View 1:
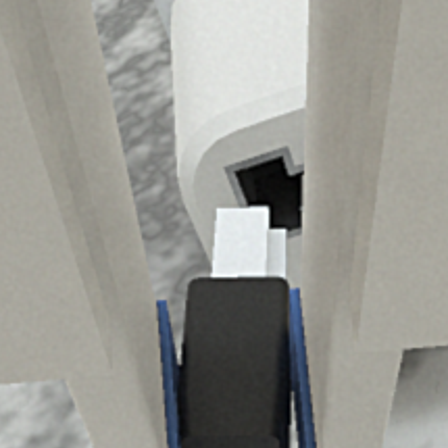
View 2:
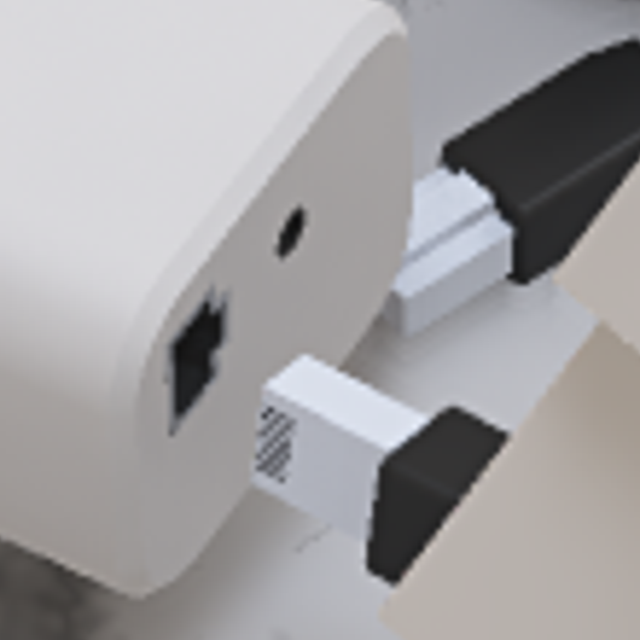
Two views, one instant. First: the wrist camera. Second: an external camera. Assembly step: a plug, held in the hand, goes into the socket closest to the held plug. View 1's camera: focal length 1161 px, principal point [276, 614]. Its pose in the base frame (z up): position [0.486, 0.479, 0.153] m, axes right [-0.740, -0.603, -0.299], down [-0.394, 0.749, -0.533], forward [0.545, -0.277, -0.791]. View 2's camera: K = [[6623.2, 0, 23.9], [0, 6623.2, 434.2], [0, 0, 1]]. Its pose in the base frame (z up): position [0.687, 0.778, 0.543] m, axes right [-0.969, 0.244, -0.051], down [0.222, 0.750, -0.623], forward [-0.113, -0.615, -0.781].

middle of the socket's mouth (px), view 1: [271, 199]
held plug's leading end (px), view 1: [245, 244]
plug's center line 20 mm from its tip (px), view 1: [239, 346]
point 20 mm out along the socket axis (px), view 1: [282, 292]
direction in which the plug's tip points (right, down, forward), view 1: [0.02, -0.81, 0.58]
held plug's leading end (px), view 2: [276, 417]
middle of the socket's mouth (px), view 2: [192, 360]
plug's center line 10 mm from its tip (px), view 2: [363, 463]
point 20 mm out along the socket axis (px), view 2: [375, 442]
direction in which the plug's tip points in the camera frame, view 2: [-0.79, -0.43, 0.43]
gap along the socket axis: 11.5 mm
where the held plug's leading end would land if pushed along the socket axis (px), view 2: [171, 370]
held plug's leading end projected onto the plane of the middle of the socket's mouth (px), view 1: [240, 192]

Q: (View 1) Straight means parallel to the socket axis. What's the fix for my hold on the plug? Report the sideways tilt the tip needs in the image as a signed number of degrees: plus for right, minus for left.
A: -5.5°

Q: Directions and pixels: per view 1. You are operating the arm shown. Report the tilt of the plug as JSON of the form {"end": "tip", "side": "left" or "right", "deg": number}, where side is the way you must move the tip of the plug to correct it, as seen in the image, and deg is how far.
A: {"end": "tip", "side": "left", "deg": 5.5}

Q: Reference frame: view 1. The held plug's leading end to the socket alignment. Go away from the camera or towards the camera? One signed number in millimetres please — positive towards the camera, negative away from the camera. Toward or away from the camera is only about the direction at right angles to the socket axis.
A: -1.6

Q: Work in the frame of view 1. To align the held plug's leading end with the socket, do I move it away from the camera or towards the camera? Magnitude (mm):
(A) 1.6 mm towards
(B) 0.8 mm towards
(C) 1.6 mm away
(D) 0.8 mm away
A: C

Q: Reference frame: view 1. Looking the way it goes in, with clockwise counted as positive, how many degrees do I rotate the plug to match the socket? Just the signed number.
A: -15.2

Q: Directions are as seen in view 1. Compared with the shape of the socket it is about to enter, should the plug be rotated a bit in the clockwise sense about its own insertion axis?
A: No

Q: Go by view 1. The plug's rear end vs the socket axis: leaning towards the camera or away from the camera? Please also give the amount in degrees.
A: 0.6° towards

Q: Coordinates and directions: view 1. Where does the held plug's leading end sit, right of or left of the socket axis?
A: left

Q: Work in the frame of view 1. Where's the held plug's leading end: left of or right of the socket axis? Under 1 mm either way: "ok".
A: left

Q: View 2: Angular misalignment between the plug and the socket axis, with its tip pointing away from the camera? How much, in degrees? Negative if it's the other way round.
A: 4.5

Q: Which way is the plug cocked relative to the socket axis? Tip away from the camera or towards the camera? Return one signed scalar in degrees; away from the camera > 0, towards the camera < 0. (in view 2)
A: 4.5
